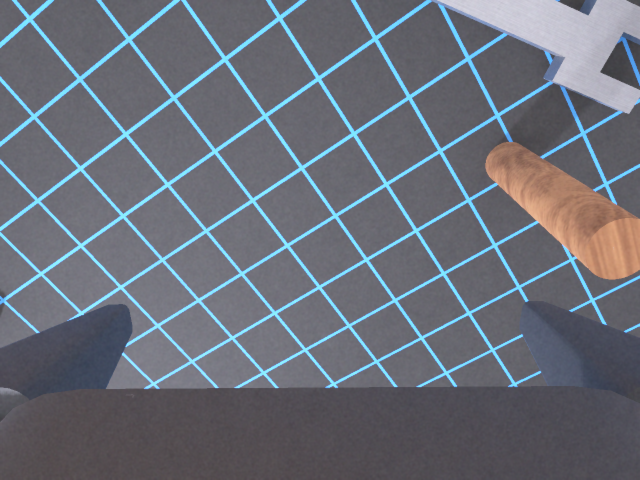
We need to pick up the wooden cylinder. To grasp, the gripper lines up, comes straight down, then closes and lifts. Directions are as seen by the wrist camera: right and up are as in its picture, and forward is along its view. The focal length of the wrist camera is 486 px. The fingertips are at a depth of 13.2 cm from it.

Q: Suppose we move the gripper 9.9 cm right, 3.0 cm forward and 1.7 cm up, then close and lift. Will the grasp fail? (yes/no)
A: no

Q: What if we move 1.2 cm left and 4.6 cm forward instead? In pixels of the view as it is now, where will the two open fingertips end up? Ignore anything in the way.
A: (146, 297) and (435, 295)

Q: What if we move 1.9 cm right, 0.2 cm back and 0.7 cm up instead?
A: (198, 293) and (593, 290)

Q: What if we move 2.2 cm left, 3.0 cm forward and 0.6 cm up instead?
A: (99, 285) and (417, 282)

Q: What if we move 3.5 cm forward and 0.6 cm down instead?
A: (170, 320) and (479, 318)

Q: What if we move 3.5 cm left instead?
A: (4, 318) and (393, 315)

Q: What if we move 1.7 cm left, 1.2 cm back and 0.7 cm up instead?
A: (46, 298) and (473, 294)
